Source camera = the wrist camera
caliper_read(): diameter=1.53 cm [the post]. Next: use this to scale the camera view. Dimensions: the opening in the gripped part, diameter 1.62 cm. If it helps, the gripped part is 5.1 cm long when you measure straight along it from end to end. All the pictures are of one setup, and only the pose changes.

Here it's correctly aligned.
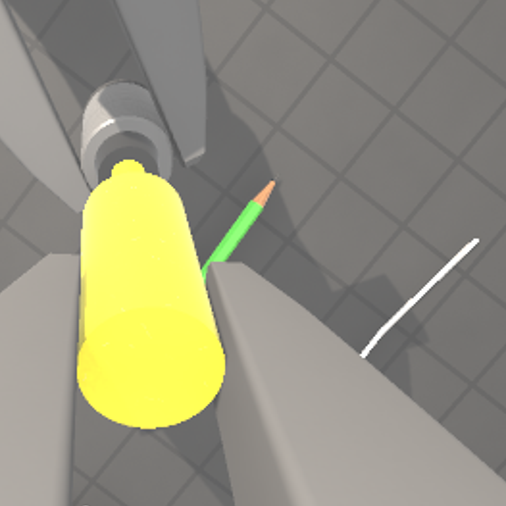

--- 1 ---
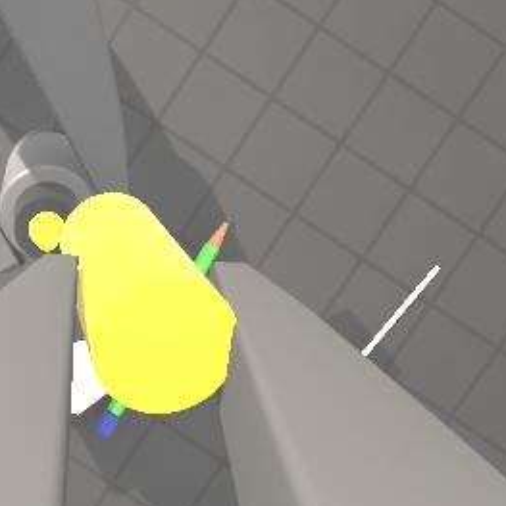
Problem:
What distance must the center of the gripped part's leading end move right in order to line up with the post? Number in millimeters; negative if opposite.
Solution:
-12
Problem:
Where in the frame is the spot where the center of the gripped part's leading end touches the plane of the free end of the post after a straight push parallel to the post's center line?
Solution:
[109, 239]

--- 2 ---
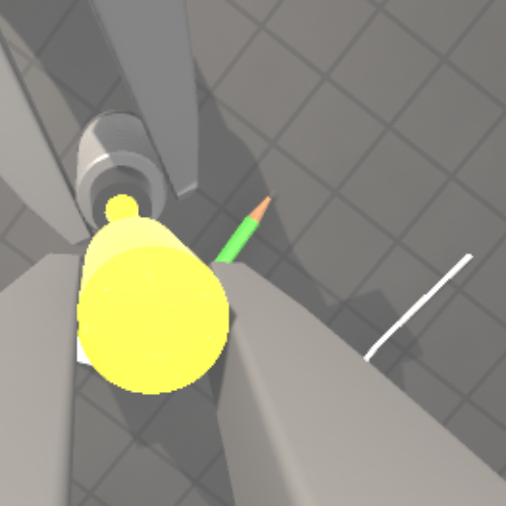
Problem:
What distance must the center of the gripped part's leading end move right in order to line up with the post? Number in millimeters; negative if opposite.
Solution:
-1
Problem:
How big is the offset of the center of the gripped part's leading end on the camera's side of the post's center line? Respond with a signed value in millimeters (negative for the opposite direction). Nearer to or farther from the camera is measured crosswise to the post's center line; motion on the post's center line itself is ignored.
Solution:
-2
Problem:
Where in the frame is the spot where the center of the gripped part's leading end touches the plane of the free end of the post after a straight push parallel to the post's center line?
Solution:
[129, 227]

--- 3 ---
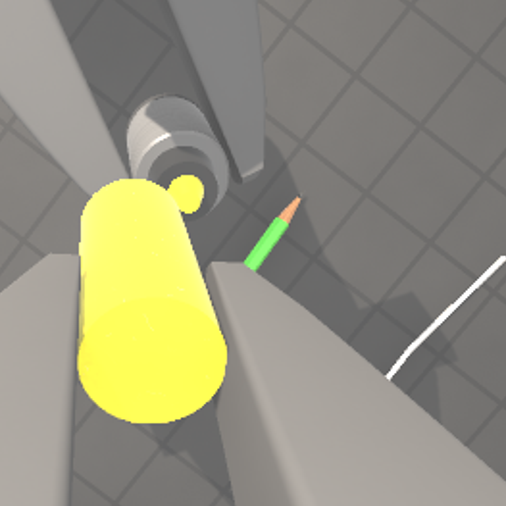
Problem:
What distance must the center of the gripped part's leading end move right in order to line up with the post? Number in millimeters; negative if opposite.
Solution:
12
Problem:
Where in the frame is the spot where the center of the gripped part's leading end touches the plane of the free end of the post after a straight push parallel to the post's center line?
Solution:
[128, 204]

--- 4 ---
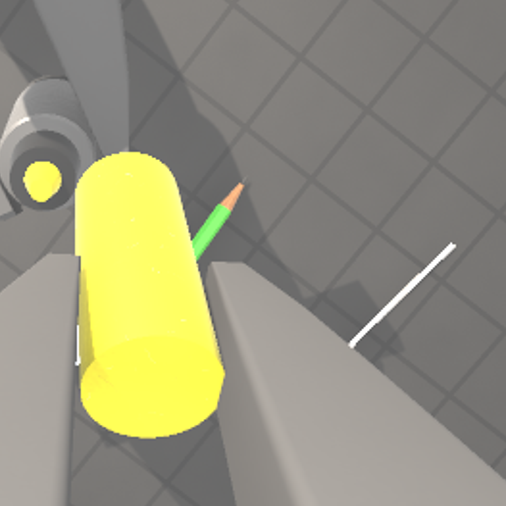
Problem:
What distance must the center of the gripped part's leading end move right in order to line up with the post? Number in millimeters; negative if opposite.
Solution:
-17
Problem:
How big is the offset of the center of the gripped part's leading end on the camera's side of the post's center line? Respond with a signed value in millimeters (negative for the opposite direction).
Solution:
1
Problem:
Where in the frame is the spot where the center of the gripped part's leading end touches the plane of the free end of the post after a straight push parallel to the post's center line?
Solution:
[125, 190]
